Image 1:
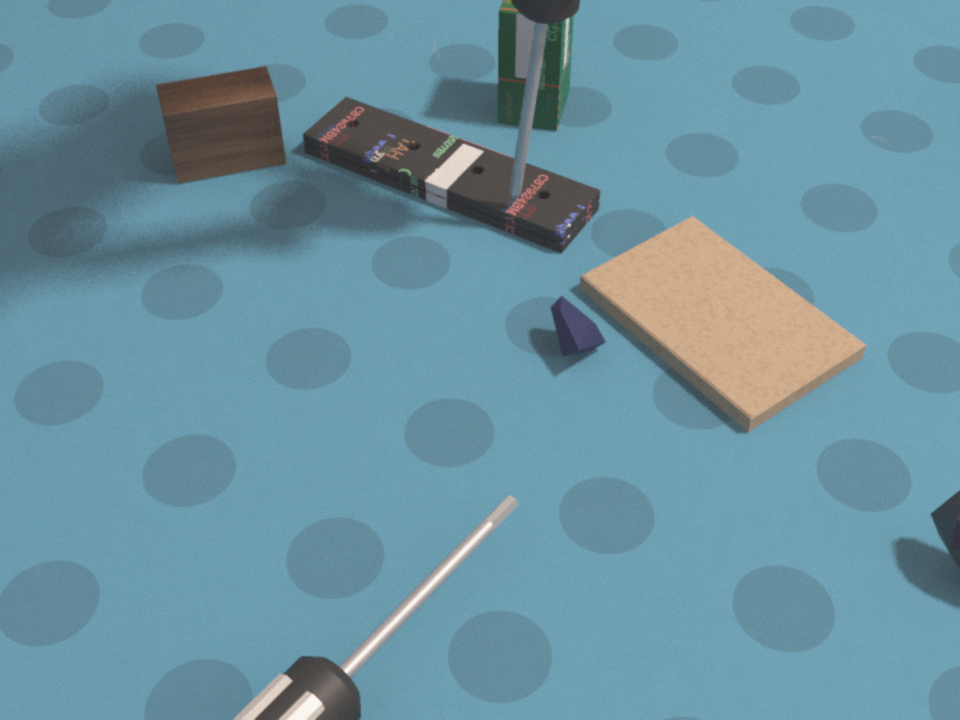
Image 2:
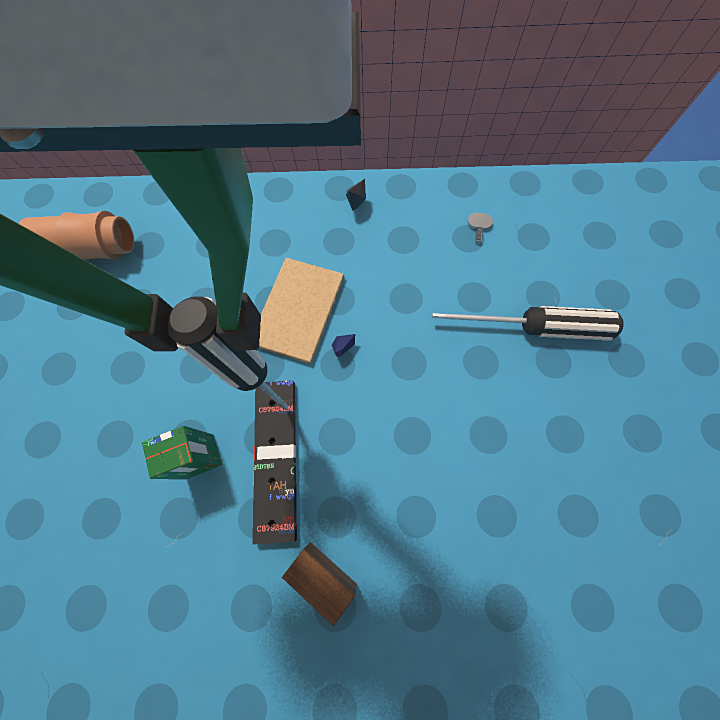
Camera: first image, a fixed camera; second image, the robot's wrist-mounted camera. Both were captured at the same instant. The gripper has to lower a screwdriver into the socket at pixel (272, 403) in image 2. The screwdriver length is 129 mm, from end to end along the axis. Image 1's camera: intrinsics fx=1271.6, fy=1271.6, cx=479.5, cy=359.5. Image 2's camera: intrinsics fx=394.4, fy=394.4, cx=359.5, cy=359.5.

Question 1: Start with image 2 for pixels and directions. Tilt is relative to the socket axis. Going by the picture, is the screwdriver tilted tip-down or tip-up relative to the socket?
tip-down

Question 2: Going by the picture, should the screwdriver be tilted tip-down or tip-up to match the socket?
tip-up

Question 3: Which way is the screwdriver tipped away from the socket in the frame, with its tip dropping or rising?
dropping

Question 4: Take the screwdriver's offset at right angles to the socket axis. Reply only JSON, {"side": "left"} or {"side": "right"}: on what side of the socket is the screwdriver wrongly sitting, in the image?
{"side": "right"}

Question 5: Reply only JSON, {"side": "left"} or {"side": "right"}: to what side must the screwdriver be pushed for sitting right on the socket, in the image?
{"side": "left"}

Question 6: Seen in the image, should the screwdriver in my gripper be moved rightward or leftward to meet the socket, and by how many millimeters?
Leftward, 11 mm

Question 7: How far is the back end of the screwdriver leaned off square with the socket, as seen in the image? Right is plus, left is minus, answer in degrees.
-4.2°

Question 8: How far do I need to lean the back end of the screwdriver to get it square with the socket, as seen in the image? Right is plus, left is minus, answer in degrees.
4.2°

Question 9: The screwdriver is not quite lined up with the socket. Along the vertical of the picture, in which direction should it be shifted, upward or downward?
Upward

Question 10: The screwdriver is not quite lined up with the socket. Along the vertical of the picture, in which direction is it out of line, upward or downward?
Downward
